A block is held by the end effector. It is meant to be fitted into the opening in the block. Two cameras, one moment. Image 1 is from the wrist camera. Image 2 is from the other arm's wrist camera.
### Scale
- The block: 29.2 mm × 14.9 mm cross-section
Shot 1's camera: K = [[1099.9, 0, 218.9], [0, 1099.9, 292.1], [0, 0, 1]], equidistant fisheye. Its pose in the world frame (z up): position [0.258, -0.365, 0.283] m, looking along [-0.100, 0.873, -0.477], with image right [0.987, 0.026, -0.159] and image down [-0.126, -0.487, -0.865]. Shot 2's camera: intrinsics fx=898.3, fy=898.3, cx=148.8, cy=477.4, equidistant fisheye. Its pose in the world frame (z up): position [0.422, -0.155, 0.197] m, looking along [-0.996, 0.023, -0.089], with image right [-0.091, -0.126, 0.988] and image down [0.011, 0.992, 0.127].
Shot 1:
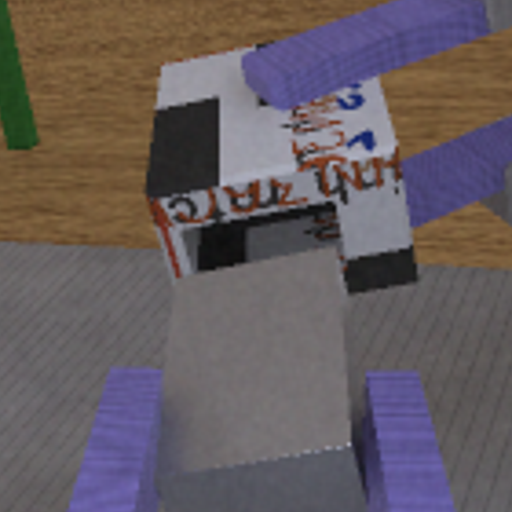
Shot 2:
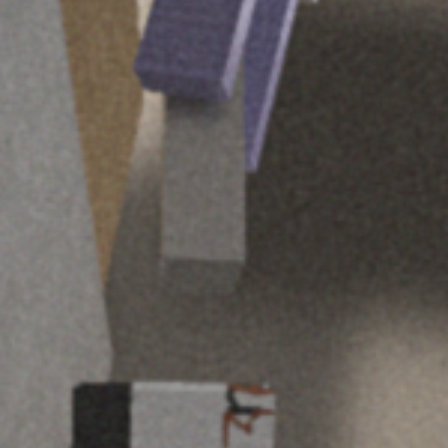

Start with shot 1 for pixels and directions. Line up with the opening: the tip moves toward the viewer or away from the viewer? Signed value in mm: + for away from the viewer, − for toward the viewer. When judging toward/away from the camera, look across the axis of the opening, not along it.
+5.9

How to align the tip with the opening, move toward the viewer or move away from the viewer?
Away

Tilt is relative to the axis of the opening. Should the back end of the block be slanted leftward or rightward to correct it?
It should be slanted rightward.

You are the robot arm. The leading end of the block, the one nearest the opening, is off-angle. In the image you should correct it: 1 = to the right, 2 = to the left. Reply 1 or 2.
2

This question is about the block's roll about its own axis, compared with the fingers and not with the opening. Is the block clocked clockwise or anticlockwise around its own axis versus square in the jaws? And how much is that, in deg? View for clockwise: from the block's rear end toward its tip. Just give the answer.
14.1° anticlockwise

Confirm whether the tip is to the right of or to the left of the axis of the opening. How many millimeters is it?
0.5 mm left
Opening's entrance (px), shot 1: (265, 250)
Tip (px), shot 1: (264, 294)
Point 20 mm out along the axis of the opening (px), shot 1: (268, 309)
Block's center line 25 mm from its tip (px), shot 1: (263, 385)
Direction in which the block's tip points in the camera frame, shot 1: [0.04, -0.59, 0.81]
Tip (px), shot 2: (199, 278)
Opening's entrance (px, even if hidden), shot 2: (167, 396)
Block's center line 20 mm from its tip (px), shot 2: (199, 183)
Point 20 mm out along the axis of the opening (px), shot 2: (169, 296)
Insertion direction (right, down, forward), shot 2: [-0.02, 1.00, 0.01]
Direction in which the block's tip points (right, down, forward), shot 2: [-0.02, 1.00, -0.02]
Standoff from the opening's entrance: 23.7 mm
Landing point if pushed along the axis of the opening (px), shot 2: (197, 396)
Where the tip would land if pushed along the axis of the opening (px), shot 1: (261, 225)
